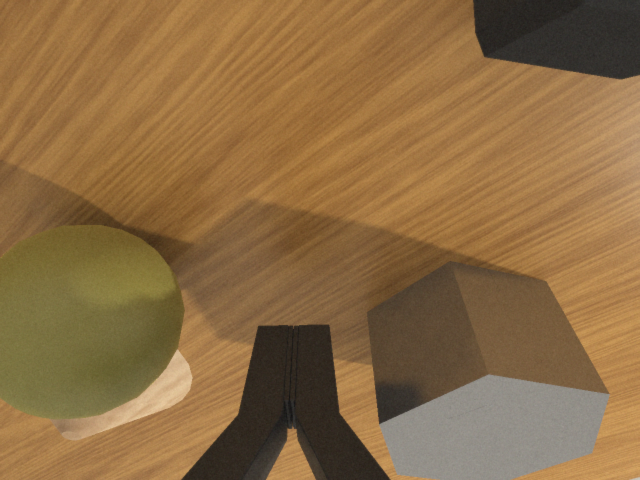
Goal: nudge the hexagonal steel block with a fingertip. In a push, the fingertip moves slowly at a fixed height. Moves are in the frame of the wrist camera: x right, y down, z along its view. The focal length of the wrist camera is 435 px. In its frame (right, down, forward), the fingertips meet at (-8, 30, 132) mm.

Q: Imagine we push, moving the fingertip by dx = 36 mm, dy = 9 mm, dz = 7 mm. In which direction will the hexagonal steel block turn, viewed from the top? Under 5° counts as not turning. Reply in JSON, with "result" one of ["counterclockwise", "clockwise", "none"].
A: {"result": "none"}

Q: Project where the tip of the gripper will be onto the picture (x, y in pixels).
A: (408, 362)

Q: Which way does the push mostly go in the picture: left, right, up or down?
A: right

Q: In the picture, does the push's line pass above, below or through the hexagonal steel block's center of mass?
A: Through it

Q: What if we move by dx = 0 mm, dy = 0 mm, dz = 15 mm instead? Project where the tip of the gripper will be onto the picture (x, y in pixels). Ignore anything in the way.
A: (297, 330)

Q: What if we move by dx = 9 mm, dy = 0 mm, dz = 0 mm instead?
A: (324, 340)

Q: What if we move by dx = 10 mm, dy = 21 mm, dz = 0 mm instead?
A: (329, 410)
